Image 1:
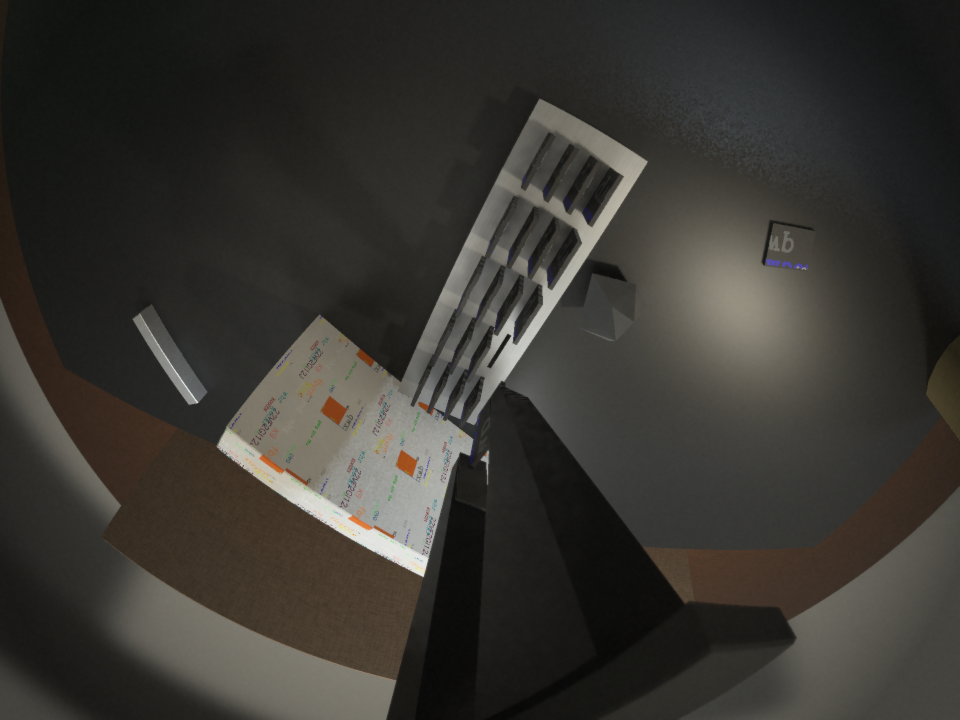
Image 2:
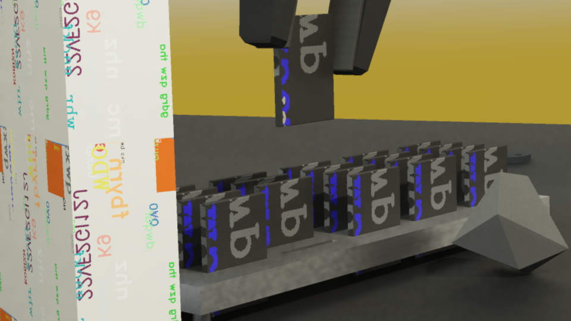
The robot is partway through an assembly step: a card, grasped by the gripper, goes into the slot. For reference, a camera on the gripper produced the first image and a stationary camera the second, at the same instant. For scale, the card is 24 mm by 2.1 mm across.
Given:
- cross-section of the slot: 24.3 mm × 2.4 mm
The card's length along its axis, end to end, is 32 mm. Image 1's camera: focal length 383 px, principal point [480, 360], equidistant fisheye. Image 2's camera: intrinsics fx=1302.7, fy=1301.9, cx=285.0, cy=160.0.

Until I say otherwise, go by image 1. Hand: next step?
It's lined up and straight, so guide it straight in.

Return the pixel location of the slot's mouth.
[498, 351]

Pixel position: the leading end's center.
[491, 399]

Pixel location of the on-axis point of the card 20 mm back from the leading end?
[486, 431]

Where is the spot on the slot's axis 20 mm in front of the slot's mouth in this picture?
[495, 374]

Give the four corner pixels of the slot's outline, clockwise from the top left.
[507, 333], [511, 335], [490, 368], [486, 366]

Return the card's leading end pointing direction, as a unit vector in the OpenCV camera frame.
[0.13, -0.58, 0.81]

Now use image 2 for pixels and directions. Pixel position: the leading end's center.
[305, 122]

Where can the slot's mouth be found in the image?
[309, 246]

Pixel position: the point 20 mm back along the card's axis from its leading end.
[303, 55]

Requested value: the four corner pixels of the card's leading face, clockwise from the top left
[275, 126], [329, 118], [334, 119], [280, 127]

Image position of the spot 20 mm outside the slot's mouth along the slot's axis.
[307, 181]

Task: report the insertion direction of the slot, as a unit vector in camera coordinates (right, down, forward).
[0.03, 0.99, 0.13]

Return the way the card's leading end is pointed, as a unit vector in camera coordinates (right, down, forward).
[0.03, 0.99, 0.13]

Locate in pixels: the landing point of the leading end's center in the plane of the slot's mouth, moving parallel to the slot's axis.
[308, 246]

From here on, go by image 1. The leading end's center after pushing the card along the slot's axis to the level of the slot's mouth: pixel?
[498, 351]
